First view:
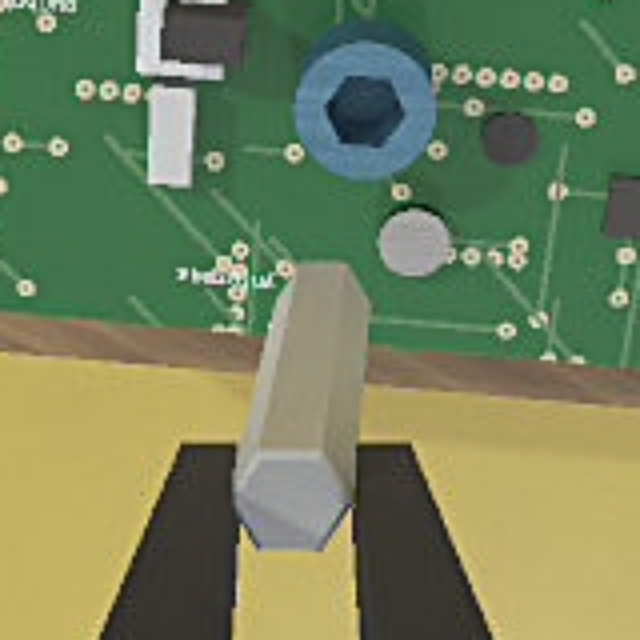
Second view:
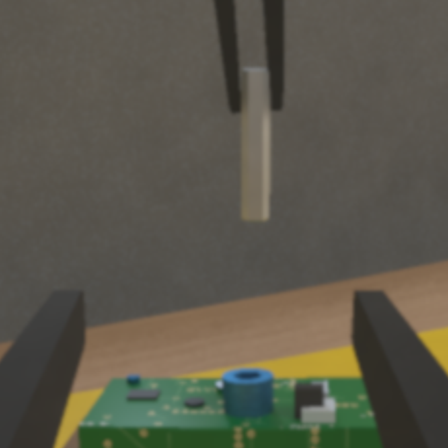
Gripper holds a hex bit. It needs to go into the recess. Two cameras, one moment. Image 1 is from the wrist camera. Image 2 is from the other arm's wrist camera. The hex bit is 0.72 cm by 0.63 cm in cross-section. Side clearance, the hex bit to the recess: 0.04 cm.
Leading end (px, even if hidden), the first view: (323, 300)
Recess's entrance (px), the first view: (365, 111)
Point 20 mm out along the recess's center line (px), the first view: (364, 180)
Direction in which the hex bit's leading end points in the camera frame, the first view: [0.06, -0.33, 0.94]
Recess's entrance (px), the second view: (247, 375)
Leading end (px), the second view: (255, 219)
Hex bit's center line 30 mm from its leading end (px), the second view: (255, 103)
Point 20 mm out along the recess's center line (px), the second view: (245, 302)
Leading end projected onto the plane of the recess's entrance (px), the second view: (258, 372)
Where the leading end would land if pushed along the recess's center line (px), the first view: (333, 133)
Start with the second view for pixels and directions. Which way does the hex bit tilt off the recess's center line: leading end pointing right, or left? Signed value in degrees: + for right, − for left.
-2
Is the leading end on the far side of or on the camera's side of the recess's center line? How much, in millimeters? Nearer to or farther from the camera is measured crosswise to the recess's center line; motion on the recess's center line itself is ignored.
Far side, 2.3 mm
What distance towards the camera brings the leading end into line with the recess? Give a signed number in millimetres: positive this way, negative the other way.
2.3
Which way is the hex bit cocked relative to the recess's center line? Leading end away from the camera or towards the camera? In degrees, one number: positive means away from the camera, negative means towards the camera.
6
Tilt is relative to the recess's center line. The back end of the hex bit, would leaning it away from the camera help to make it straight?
Yes
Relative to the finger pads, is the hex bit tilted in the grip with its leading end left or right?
Left
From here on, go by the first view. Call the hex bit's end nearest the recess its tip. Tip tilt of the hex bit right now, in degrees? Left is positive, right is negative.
-2°
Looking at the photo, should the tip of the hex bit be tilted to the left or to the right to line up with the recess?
To the left.
